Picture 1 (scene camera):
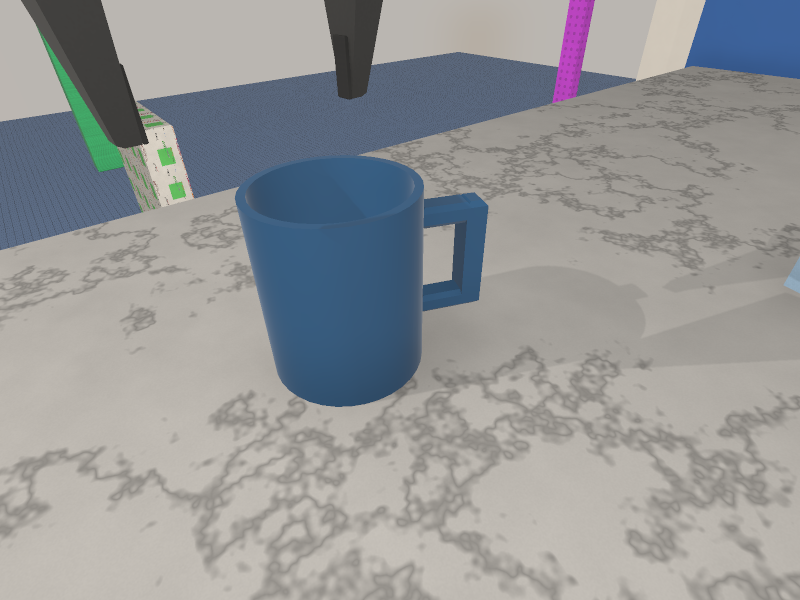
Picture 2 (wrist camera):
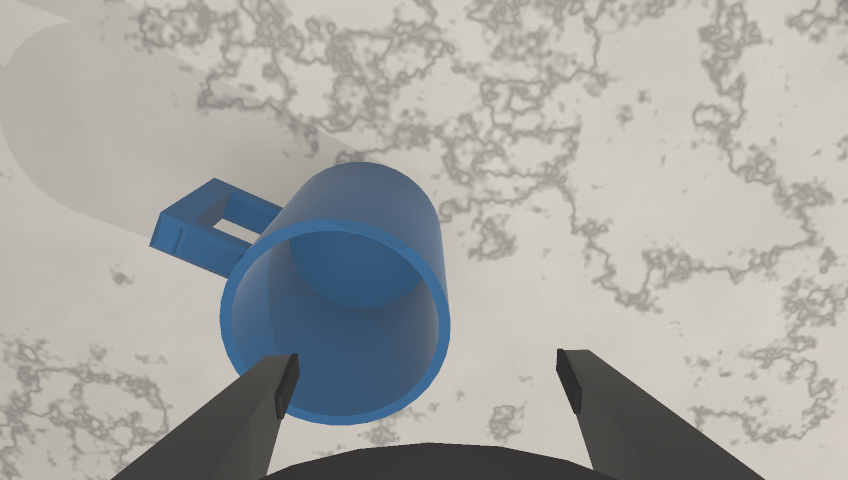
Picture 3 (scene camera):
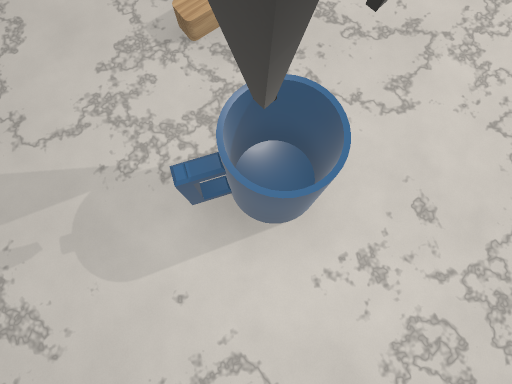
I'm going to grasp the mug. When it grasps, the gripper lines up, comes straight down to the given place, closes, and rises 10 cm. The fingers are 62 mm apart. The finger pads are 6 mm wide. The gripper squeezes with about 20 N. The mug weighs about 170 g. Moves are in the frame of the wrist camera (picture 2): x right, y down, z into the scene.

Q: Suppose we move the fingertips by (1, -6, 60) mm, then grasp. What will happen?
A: It's held firmly, and lifts cleanly.

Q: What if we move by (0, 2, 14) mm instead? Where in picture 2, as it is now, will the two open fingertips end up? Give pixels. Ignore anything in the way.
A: (310, 361) and (544, 357)

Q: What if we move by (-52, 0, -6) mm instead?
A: (66, 369) and (335, 364)

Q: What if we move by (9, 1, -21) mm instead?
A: (321, 391) and (625, 386)

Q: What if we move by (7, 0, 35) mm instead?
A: (346, 338) and (551, 334)
